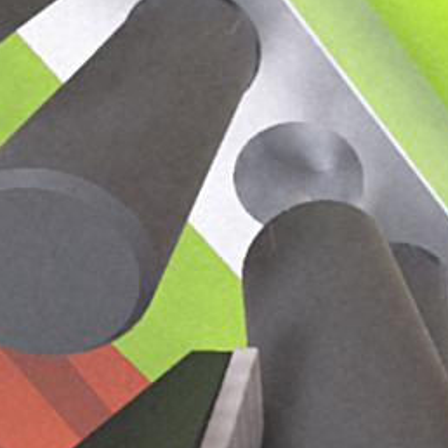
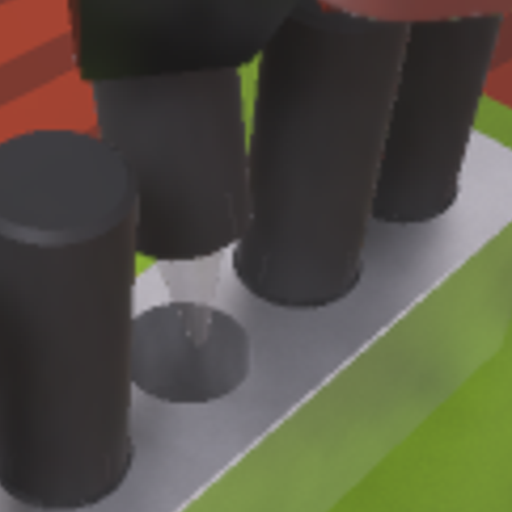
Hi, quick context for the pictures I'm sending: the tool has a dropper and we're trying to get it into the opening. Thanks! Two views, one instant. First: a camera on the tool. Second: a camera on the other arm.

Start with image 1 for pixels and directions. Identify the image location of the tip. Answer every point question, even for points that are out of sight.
(298, 197)
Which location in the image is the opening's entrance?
(298, 179)
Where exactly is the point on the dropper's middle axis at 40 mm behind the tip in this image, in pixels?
(349, 391)
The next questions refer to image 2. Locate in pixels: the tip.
(199, 341)
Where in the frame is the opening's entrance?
(185, 351)
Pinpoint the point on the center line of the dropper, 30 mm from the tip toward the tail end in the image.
(173, 139)
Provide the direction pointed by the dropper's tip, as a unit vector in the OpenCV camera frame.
[0.15, 0.75, 0.64]
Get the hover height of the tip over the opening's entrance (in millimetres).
2 mm
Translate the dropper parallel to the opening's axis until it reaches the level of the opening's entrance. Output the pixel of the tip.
(198, 349)
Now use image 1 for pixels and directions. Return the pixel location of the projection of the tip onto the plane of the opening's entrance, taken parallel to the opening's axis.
(299, 191)
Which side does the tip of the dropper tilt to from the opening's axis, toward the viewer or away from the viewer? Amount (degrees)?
Away, 9°
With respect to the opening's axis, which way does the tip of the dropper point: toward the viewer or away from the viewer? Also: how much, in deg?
Away, 9°
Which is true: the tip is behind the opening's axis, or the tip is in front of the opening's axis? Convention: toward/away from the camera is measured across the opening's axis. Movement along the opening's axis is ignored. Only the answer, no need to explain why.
Behind
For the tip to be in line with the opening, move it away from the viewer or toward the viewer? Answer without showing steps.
Toward
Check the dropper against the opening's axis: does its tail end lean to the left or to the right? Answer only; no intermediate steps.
Right
